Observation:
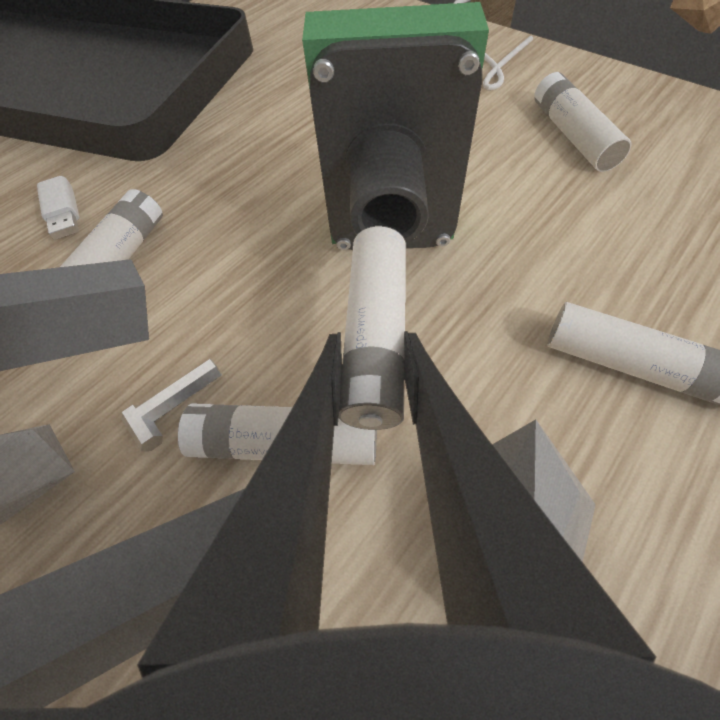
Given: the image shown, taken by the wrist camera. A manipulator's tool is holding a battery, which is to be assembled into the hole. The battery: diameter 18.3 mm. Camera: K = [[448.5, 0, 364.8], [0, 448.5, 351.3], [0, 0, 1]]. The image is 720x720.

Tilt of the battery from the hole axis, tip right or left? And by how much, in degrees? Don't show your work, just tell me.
3.8° right

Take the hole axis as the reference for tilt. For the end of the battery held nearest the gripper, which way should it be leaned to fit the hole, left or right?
right

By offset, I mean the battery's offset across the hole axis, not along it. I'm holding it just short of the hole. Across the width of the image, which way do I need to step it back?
To the right.

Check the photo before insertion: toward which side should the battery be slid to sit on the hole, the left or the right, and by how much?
The right, 3.8 mm

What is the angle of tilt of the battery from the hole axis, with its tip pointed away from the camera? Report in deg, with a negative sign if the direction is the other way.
0.5

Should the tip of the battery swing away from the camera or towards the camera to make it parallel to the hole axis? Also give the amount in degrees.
0.5° towards

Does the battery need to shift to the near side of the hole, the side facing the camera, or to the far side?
near
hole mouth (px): (389, 219)
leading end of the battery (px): (379, 245)
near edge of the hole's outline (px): (388, 196)
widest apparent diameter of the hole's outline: 55 px
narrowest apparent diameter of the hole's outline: 42 px
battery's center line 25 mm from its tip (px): (376, 302)
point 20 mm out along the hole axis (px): (391, 263)
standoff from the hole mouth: 4.8 mm
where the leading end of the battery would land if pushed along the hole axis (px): (379, 235)
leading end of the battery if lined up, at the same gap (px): (389, 229)
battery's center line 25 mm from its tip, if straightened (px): (381, 302)
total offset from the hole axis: 8.2 mm
